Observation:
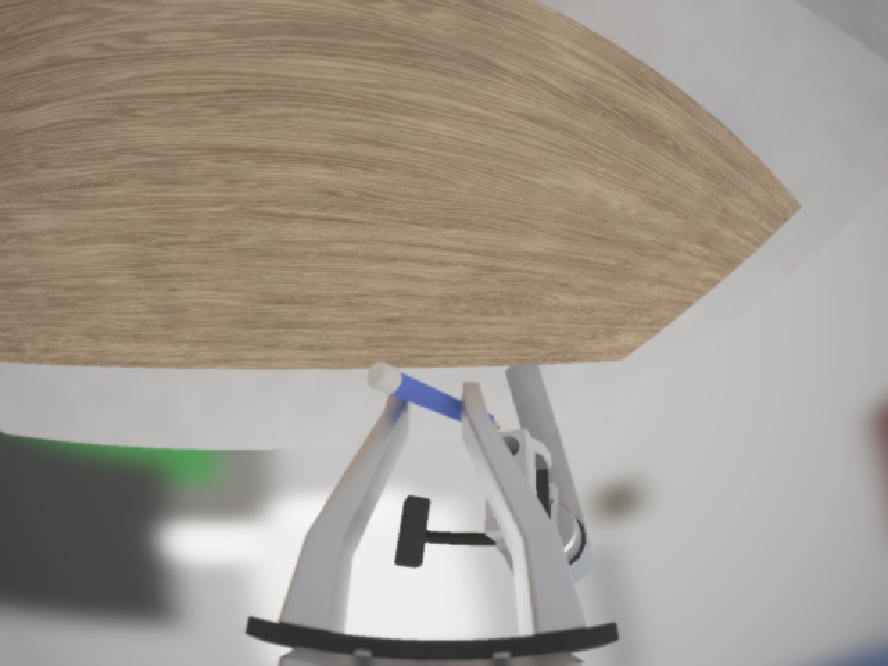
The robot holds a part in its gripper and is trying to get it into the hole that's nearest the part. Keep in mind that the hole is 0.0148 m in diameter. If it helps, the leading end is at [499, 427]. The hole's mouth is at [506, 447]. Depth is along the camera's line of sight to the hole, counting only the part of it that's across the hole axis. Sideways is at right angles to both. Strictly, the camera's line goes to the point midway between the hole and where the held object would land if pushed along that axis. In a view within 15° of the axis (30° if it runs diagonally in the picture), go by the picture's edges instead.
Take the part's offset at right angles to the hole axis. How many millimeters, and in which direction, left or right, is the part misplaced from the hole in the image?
2.2 mm, right
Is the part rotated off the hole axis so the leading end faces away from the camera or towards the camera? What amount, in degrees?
Away, 6°
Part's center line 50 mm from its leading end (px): [442, 403]
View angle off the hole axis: 28°
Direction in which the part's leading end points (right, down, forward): [0.58, 0.39, 0.71]
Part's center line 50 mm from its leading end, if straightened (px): [467, 373]
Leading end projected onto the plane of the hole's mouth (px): [510, 446]
